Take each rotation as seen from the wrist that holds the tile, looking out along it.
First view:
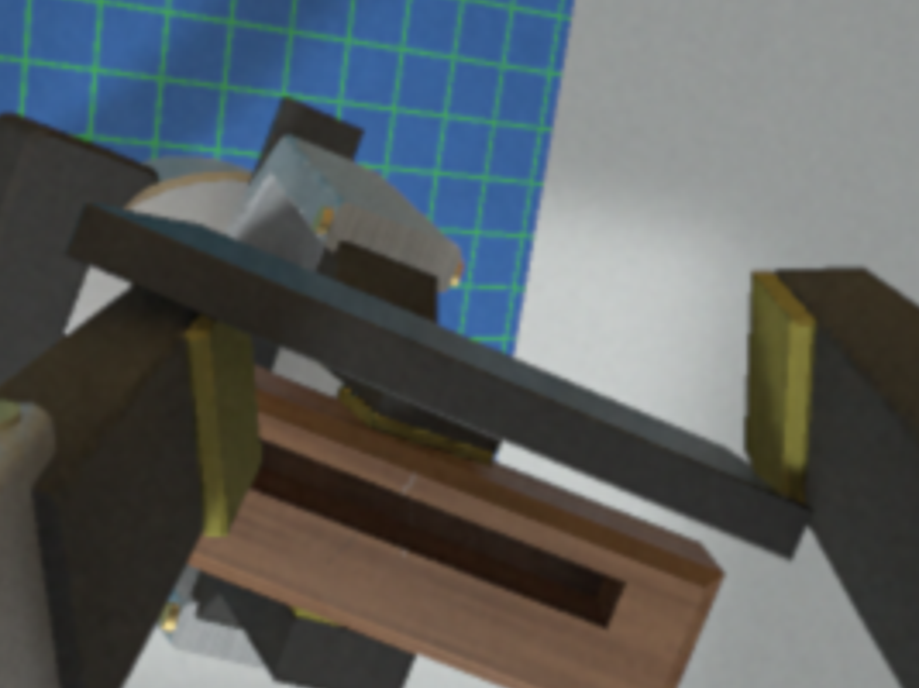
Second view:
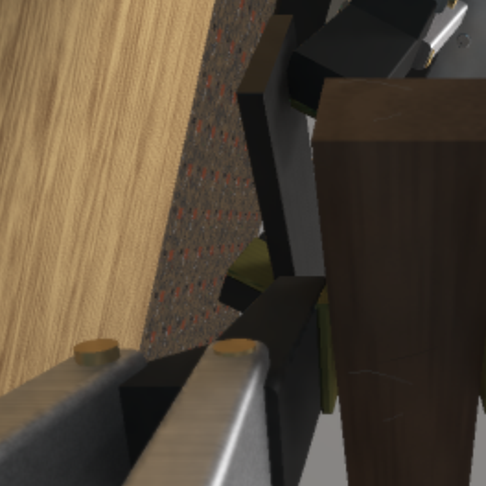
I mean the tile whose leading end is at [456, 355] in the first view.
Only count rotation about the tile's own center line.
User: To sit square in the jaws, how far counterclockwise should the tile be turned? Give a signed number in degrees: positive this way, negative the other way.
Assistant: +24
